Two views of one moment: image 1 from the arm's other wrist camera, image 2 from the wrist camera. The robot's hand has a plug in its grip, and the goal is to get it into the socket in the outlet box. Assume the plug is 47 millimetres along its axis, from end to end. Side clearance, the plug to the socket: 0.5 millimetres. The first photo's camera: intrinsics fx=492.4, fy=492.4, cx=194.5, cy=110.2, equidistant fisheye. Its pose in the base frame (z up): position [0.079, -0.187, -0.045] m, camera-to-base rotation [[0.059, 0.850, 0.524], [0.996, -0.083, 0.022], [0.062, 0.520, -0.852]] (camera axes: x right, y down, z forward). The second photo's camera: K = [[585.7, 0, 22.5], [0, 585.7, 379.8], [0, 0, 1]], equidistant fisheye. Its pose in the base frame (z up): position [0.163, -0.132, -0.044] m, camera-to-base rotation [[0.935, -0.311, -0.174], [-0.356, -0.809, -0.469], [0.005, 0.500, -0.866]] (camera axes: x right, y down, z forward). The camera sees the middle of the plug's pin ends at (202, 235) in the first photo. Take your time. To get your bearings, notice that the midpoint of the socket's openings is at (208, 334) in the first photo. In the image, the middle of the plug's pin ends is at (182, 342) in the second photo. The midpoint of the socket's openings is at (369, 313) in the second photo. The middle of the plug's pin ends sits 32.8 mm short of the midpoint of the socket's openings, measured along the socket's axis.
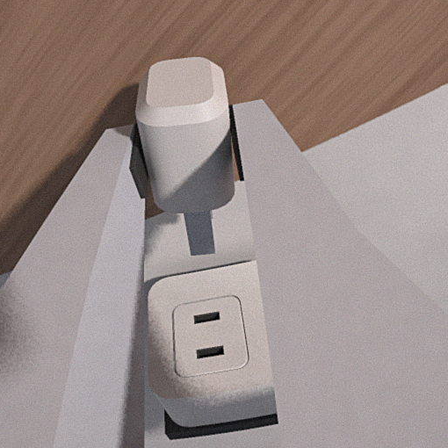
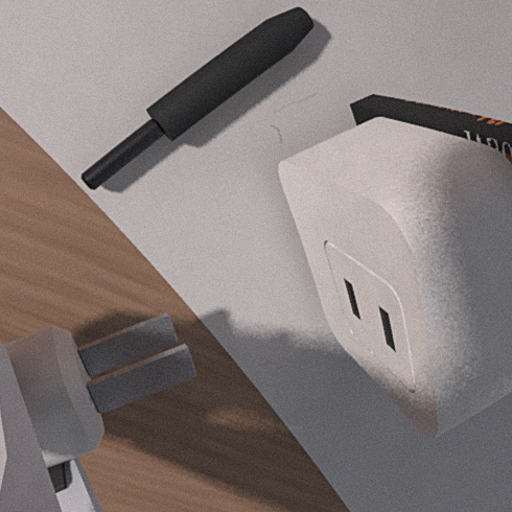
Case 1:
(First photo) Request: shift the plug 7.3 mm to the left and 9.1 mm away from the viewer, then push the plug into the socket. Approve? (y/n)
No. That move goes the wrong way. Tilt the plug's back end 5.5 degrees to the left and 2.3 degrees away from the viewer, pivoting on its tip. Turn it 2.2 degrees anticlockwise, as seen from its back end. Shift the plug 7.3 mm to the left and 9.1 mm toward the viewer. Then slide it straight in.

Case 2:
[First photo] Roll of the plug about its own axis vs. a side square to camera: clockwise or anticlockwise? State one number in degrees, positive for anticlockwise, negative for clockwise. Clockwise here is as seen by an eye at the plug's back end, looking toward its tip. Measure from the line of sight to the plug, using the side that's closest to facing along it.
-3.9
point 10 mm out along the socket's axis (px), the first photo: (201, 317)
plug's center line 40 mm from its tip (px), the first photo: (184, 110)
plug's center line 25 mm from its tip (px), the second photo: (56, 392)
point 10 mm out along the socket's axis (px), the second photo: (322, 337)
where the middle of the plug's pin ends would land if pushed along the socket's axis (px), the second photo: (335, 266)
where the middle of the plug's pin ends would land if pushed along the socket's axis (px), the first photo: (223, 304)
